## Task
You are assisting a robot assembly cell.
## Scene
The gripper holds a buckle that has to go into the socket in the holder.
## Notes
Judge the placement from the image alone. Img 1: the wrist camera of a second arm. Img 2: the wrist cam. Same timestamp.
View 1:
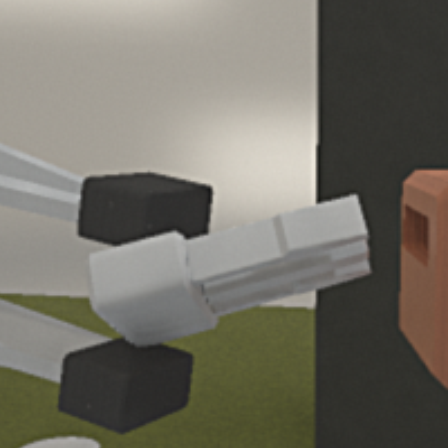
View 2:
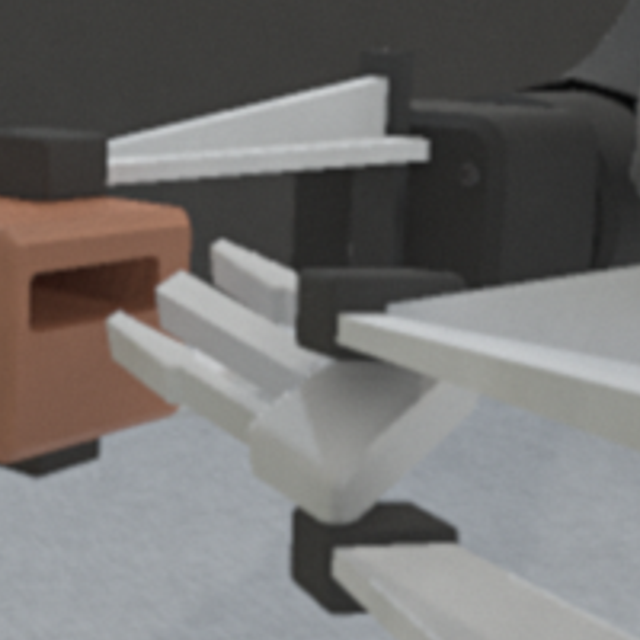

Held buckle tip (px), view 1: (363, 236)
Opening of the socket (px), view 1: (415, 233)
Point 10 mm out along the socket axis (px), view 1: (363, 233)
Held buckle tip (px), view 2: (169, 298)
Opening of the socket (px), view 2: (97, 292)
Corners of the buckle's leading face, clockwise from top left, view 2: (106, 320), (222, 238), (226, 277), (113, 360)
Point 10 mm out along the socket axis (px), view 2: (146, 302)
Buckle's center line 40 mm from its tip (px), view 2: (379, 422)
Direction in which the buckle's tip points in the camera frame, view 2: [-0.72, -0.38, 0.58]
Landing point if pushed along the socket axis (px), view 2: (118, 288)
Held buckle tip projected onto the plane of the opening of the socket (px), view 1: (419, 235)
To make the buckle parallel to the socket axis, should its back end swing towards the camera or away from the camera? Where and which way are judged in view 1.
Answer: Towards
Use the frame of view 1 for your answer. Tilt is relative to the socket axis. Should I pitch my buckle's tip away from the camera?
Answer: Yes.
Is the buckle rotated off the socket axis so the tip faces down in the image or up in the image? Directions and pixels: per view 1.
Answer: Up
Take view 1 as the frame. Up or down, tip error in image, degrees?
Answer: Up 15°
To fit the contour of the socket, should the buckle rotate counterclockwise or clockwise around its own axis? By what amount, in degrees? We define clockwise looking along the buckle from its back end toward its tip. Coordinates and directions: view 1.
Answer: Clockwise, 27°
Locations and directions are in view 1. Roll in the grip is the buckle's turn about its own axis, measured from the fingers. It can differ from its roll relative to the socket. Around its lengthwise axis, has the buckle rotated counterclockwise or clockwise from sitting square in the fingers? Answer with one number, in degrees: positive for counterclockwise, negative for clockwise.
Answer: 32
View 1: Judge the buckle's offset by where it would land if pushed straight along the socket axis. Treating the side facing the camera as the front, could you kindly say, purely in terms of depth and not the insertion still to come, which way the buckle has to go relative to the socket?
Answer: Toward the back
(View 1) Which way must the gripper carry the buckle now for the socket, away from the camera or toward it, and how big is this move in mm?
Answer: Away from the camera, 4.6 mm.
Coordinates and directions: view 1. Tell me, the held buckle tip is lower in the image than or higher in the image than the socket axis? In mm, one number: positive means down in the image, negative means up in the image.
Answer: 0.4
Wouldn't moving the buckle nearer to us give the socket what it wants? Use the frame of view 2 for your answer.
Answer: Yes
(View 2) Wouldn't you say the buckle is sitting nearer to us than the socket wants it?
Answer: No
